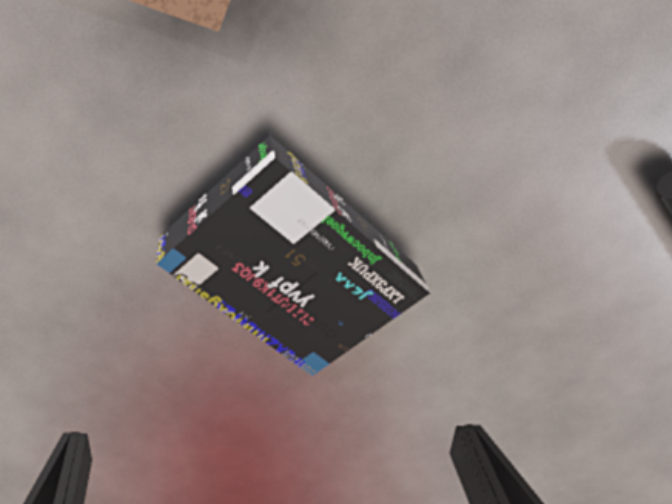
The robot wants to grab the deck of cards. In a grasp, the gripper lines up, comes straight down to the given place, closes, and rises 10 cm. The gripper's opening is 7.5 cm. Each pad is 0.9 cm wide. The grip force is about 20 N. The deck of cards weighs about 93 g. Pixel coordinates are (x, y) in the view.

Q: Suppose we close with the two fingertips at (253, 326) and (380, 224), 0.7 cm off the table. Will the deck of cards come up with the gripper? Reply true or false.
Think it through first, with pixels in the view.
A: Way in: clear.
The fingers overlap it by 1.1 cm from their tips.
Width at the pads: 6.5 cm
Once gripped, the pads press on it head-on.
Weight: about 93 g
Center of mass: (292, 264), 1.3 cm horizontally from the middle of where it's gripped
The pads can hold that.
Answer: true
